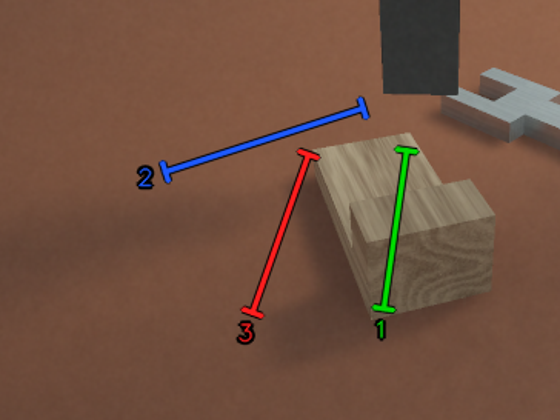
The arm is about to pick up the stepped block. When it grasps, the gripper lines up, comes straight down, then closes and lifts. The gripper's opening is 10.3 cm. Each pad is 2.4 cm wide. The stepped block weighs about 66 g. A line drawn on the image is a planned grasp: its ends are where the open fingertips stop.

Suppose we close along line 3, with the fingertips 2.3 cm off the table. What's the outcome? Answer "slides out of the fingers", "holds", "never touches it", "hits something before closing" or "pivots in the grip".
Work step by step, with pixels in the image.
Open fingertips: (252, 312) and (308, 154)
Way in: clear.
Between the pads: nothing. They close 0.8 cm short of it.
Answer: never touches it
